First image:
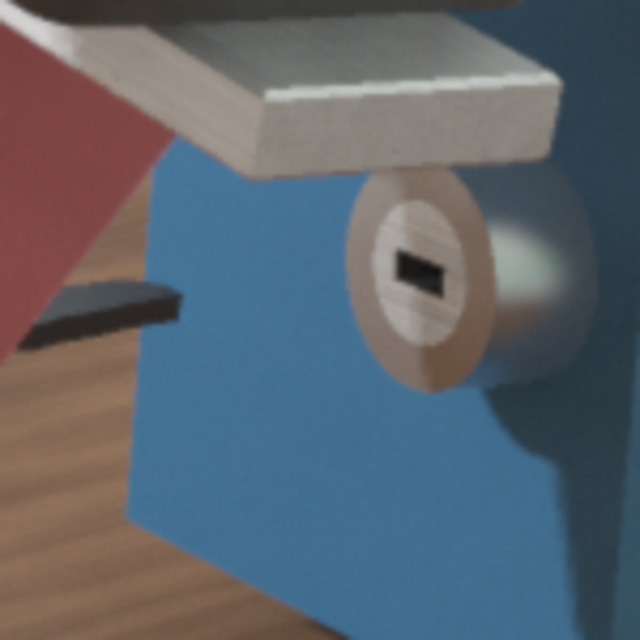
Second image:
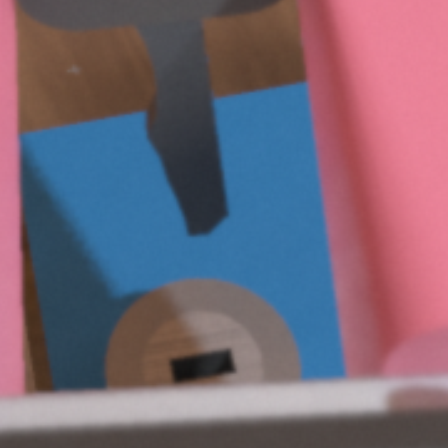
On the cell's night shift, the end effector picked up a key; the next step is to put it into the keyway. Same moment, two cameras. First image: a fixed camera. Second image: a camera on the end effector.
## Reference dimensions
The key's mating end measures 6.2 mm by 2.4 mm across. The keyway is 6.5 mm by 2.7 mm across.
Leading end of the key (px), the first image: x=173, y=303
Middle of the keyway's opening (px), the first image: x=419, y=273
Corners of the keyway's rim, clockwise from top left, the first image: x=396, y=247, x=445, y=267, x=443, y=299, x=393, y=278
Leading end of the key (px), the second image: x=197, y=224
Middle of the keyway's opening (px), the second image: x=202, y=366
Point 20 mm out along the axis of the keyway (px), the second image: x=195, y=261
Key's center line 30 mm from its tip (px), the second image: x=164, y=28
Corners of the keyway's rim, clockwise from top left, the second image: x=168, y=359, x=230, y=348, x=236, y=372, x=173, y=384
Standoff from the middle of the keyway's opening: 25.2 mm
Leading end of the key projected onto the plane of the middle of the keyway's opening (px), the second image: x=205, y=359
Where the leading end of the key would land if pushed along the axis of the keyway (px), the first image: x=415, y=279

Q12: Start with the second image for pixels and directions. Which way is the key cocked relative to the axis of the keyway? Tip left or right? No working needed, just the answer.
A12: Right

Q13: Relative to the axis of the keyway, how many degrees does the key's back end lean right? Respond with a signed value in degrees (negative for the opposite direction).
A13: -3

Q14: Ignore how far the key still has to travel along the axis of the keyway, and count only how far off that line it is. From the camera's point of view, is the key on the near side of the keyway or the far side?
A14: The far side.

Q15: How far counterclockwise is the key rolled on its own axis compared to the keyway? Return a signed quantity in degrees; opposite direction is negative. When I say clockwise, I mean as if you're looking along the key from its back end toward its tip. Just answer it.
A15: -8

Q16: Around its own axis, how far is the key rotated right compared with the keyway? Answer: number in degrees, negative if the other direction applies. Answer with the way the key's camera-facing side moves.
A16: -8

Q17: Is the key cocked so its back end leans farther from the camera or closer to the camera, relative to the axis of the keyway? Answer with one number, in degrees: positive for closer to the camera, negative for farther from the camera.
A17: 1
